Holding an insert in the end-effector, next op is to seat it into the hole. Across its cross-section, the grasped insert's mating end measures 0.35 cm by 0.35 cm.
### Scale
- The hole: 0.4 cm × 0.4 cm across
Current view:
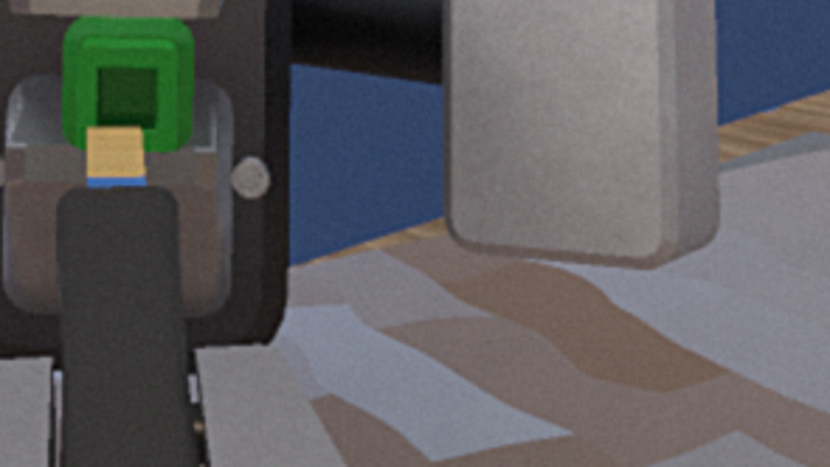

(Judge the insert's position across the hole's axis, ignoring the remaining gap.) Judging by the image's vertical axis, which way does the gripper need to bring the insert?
Up
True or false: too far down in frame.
True
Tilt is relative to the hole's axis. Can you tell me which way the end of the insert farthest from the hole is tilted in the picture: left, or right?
Right
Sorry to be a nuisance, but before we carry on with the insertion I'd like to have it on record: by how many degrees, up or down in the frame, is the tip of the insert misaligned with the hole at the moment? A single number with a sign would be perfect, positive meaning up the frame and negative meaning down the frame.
+18°
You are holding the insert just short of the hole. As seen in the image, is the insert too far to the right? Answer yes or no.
No
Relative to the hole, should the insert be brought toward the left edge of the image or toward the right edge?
It should be brought toward the right edge.
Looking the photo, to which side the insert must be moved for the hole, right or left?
Right
